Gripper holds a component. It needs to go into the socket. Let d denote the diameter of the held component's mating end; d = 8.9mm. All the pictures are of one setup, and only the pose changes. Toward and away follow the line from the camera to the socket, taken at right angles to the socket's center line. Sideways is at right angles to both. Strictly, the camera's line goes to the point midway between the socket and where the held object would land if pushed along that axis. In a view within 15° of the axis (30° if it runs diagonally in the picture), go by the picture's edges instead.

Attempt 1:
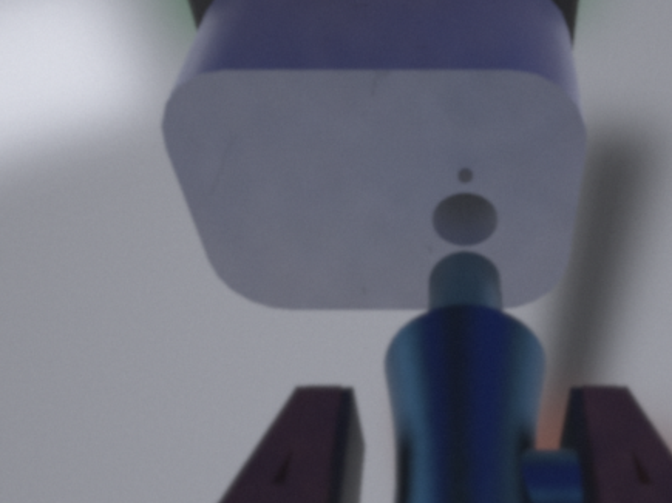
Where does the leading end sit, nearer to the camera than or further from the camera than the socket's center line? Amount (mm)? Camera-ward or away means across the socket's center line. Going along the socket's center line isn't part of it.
Nearer, 3.2 mm

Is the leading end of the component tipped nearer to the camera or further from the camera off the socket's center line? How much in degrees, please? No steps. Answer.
Further, 10°

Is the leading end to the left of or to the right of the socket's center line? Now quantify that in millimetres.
Left, 0.1 mm

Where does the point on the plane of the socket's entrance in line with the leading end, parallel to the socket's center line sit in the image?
[464, 201]

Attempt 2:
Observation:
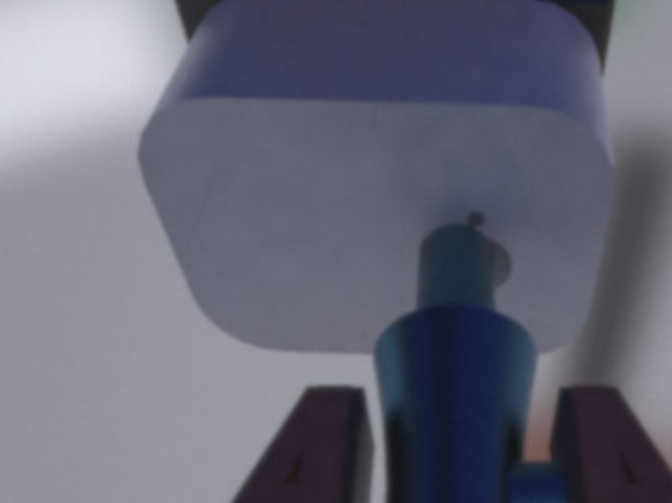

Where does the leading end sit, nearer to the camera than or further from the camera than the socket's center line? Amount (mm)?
Nearer, 4.0 mm

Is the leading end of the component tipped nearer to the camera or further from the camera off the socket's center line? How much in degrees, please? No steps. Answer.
0°

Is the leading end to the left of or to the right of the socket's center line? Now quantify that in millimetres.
Left, 2.4 mm

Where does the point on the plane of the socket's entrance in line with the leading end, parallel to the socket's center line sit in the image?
[457, 239]

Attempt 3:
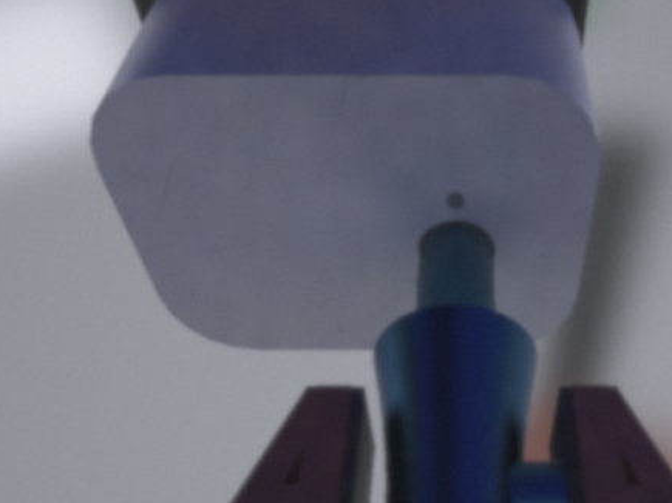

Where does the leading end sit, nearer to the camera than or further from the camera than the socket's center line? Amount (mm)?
0.0 mm

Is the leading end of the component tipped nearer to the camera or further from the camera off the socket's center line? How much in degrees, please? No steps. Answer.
0°

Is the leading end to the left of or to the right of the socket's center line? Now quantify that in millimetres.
0.0 mm

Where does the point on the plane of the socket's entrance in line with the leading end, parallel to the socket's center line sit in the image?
[456, 251]

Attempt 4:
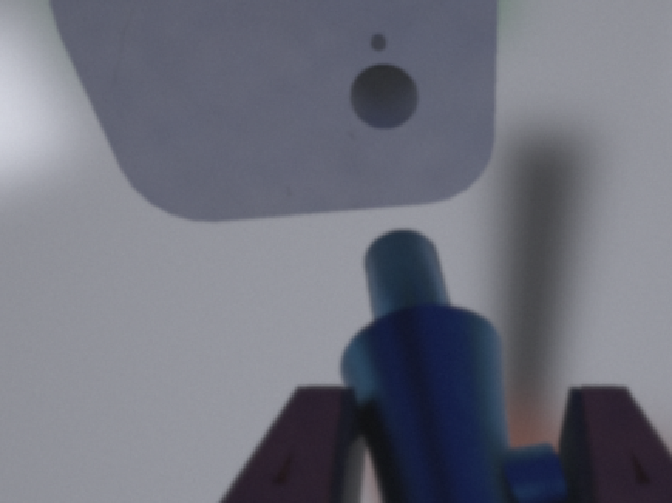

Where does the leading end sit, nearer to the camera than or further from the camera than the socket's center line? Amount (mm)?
Further, 5.1 mm

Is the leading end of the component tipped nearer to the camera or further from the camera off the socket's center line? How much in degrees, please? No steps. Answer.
0°

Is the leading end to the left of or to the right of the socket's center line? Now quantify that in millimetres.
0.0 mm

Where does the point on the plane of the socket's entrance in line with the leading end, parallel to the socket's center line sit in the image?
[388, 132]

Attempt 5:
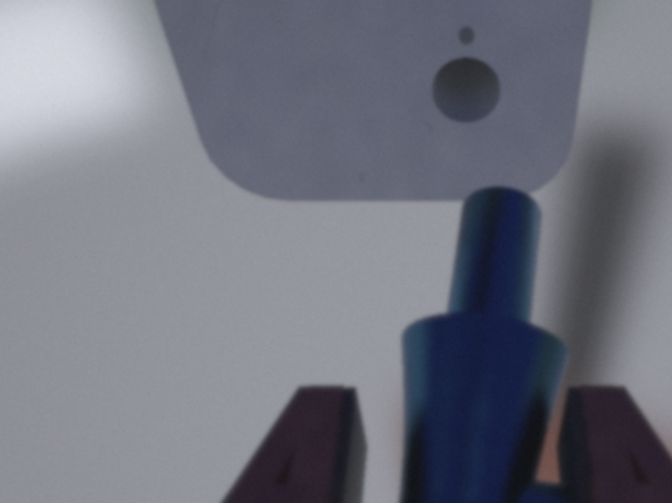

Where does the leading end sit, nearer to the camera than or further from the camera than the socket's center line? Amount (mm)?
Nearer, 1.7 mm

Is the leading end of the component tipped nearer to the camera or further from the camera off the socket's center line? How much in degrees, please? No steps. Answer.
Nearer, 17°

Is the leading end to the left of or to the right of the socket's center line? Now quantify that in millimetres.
Right, 3.9 mm

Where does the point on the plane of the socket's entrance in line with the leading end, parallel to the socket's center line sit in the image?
[495, 77]

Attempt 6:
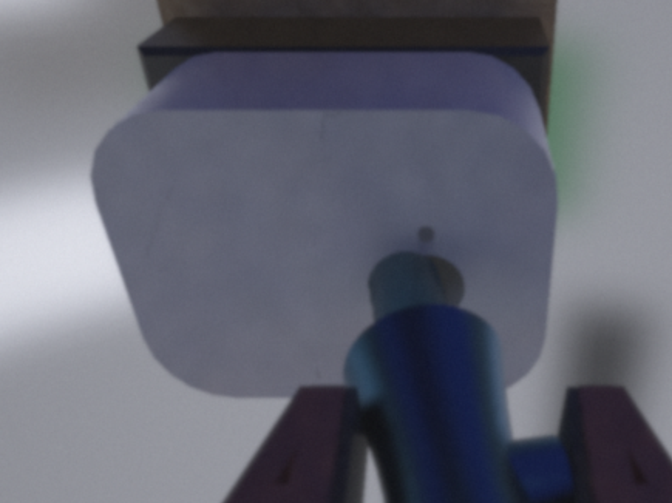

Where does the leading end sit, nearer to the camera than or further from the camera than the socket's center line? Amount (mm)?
Nearer, 1.3 mm

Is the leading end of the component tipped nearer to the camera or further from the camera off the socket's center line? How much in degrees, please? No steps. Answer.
Nearer, 2°

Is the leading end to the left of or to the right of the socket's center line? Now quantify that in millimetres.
Left, 3.1 mm

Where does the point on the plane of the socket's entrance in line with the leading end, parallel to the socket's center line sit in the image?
[404, 276]

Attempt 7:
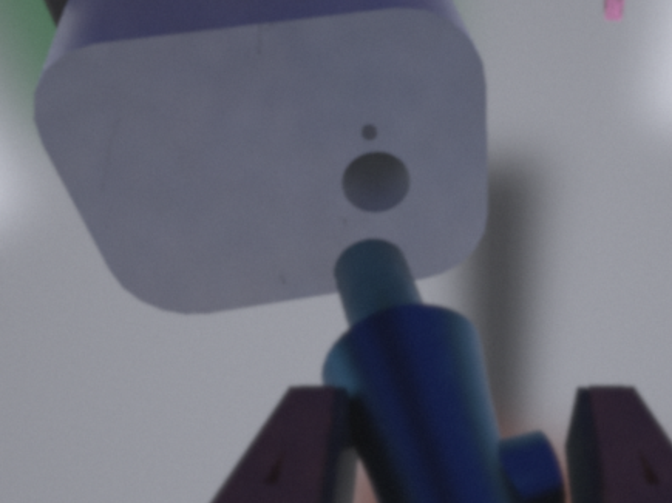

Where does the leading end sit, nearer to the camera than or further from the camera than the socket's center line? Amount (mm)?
0.0 mm

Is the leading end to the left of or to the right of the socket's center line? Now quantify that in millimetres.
Left, 3.0 mm

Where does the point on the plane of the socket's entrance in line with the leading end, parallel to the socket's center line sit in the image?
[354, 187]

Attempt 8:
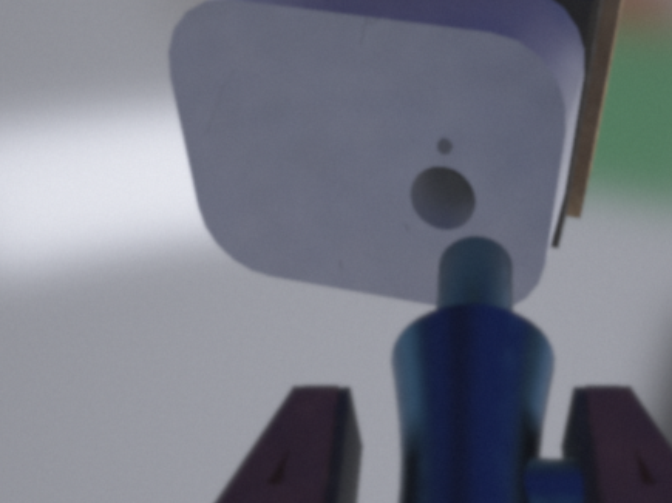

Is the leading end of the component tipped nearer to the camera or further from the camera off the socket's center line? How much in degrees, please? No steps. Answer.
Nearer, 2°

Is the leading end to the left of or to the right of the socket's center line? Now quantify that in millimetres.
Right, 7.4 mm

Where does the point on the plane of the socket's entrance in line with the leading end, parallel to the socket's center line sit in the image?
[498, 208]
